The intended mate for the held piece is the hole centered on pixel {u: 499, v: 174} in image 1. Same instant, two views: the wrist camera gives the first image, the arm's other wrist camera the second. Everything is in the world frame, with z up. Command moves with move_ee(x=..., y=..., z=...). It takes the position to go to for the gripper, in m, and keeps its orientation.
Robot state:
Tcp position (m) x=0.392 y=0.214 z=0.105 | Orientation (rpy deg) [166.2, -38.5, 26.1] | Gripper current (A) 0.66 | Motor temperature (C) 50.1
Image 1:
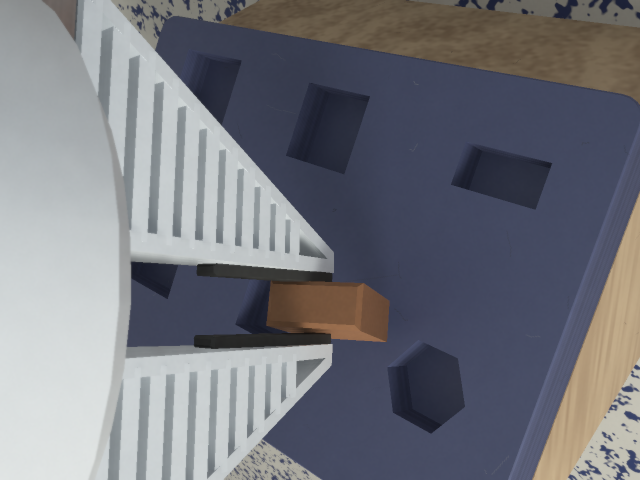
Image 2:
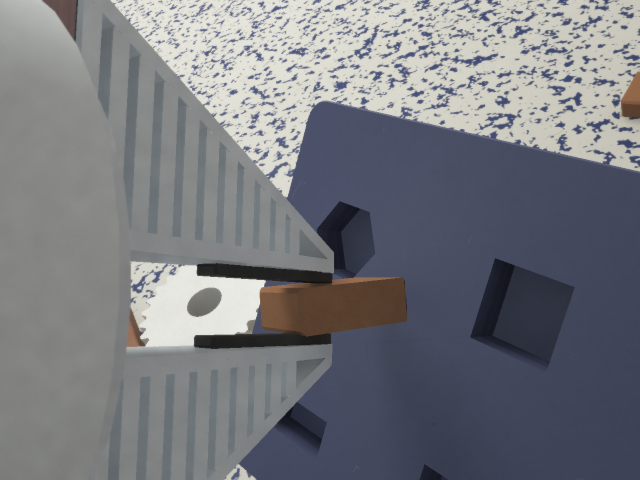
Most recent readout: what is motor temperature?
50.1 C
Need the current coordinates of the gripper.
x=0.392 y=0.214 z=0.105
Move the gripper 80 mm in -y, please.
move_ee(x=0.392, y=0.134, z=0.105)
